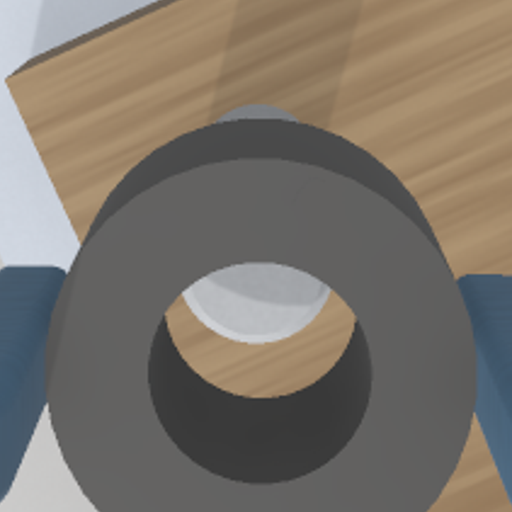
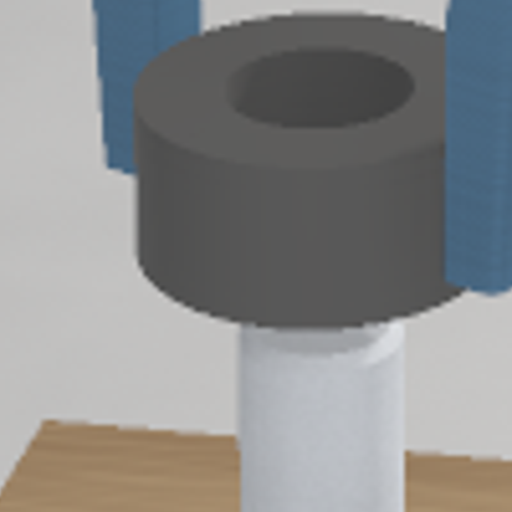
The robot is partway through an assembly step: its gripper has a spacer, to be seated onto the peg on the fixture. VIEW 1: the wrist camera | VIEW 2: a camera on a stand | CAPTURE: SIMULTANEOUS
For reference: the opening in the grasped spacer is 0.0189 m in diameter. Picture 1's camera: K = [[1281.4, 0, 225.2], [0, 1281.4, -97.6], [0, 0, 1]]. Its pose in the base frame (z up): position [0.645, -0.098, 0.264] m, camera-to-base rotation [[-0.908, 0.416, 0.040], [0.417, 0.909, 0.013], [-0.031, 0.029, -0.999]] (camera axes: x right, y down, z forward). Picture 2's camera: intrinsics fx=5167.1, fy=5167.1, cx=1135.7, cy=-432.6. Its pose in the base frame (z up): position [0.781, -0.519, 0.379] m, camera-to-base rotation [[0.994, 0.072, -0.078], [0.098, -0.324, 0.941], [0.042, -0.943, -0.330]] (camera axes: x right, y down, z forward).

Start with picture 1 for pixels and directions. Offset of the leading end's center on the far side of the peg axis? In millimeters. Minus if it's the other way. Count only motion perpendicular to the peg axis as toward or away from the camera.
0.8
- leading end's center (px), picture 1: (260, 302)
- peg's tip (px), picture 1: (255, 268)
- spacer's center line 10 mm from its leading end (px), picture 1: (260, 340)
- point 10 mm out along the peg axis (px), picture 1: (254, 301)
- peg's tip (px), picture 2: (320, 322)
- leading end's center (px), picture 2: (320, 246)
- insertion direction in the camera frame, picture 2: [-0.04, 0.94, 0.33]
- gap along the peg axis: 8.1 mm
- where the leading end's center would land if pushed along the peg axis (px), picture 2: (321, 318)
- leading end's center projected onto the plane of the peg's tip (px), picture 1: (260, 276)
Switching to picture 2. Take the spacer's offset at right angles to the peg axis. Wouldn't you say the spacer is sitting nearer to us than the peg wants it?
No
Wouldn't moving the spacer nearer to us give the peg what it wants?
Yes
